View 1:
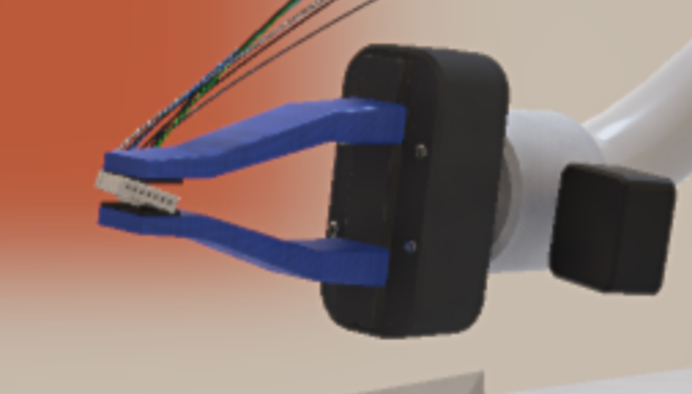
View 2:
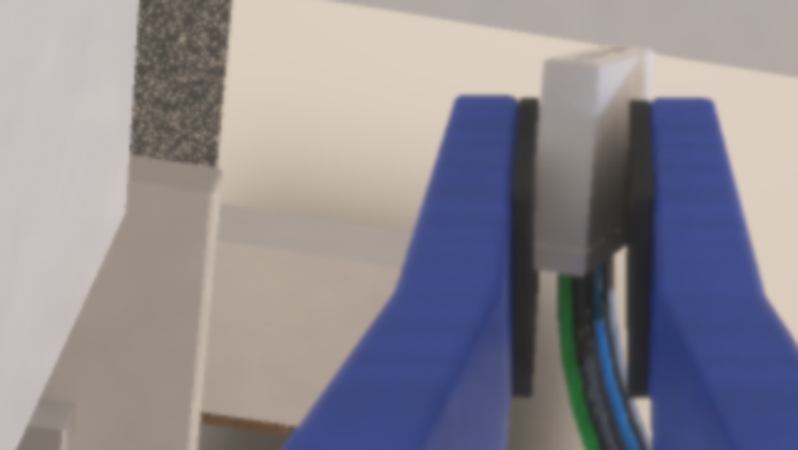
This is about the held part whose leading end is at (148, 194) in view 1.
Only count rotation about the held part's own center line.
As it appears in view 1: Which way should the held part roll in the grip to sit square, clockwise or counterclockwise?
counterclockwise
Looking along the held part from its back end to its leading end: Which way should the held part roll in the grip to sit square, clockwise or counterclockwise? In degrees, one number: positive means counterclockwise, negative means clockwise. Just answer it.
-15
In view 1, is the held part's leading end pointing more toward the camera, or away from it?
toward
